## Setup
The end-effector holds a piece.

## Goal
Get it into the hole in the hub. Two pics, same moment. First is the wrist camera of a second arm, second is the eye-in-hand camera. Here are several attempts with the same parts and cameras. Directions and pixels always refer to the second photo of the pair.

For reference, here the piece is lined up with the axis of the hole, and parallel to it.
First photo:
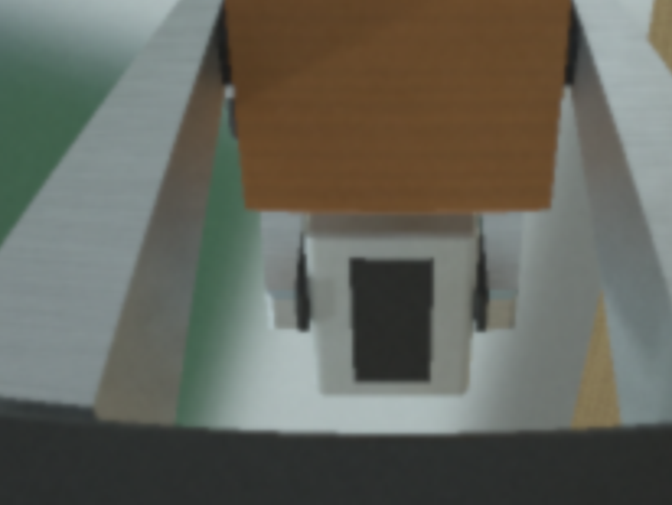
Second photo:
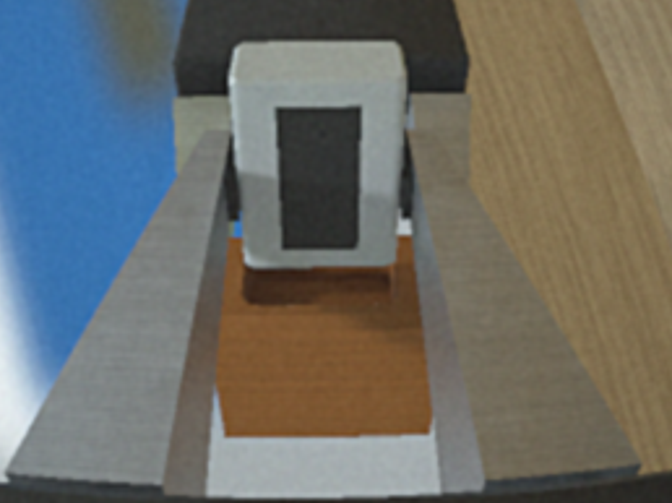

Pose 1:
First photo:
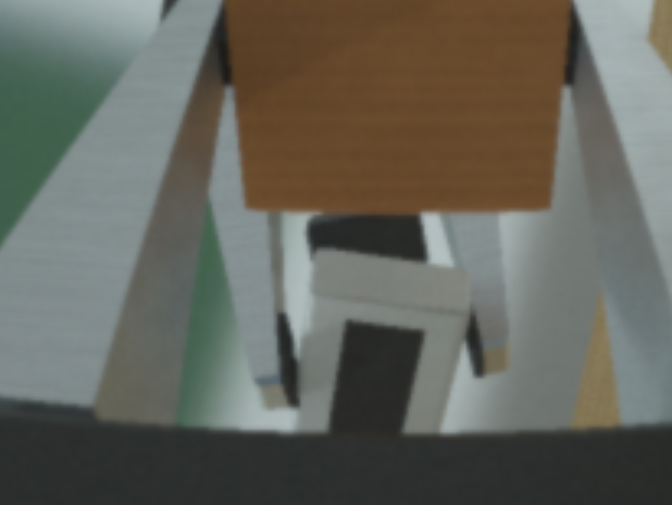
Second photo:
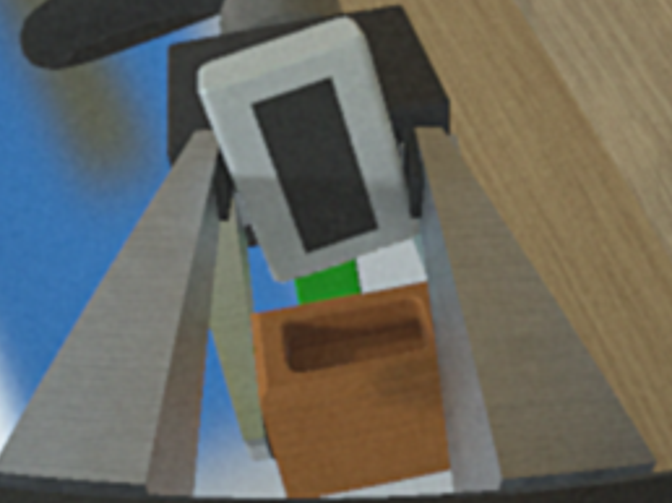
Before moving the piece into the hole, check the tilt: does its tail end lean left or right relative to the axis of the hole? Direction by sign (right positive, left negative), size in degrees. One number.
-9
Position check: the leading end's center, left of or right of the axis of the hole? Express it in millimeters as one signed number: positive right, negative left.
-0.1
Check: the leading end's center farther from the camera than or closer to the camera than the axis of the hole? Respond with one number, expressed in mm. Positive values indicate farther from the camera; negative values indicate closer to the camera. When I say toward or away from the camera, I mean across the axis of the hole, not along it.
0.0
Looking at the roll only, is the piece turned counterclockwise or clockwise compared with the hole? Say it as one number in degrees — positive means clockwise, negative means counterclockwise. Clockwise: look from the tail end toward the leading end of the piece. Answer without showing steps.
-2
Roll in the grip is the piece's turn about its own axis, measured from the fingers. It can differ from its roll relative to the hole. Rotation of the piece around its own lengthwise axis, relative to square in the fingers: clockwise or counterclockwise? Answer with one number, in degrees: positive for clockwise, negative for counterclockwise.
-9
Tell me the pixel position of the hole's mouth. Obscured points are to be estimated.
(355, 332)
